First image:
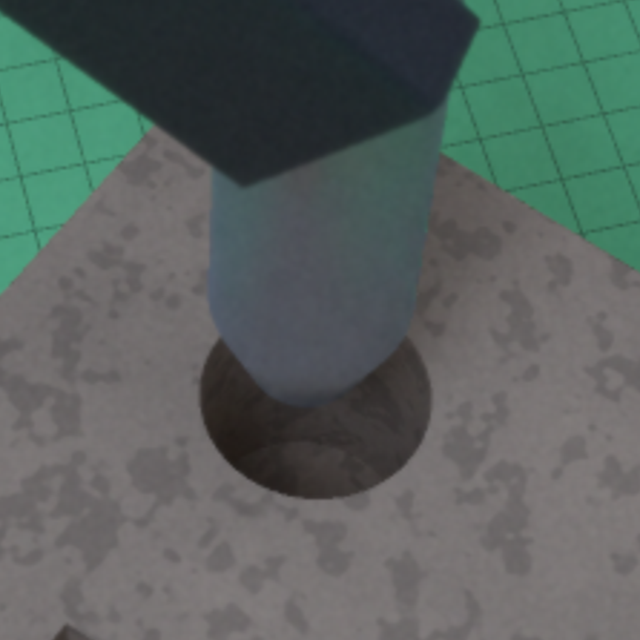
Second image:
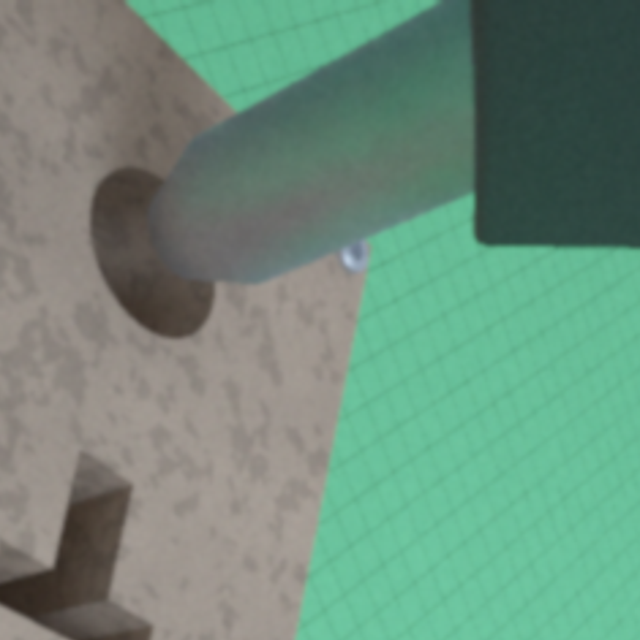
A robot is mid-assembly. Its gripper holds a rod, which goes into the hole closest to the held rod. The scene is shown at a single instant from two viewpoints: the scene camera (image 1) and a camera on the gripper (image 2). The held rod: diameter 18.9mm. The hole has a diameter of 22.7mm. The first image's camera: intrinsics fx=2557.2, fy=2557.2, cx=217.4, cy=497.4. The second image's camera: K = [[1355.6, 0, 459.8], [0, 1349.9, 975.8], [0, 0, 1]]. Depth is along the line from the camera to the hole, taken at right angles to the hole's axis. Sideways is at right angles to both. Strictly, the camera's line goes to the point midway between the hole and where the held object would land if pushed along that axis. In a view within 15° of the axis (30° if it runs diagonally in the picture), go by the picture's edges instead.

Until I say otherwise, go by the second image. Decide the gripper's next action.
It's lined up and straight, so slide it straight in.
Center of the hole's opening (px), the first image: (315, 395)
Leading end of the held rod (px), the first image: (305, 356)
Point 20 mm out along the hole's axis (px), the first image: (327, 288)
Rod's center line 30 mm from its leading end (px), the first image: (322, 179)
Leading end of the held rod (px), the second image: (179, 236)
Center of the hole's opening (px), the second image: (155, 254)
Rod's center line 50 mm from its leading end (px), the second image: (461, 98)
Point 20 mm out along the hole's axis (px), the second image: (251, 209)
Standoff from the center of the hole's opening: 6.8 mm
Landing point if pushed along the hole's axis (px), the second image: (147, 251)
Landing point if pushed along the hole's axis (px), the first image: (302, 391)
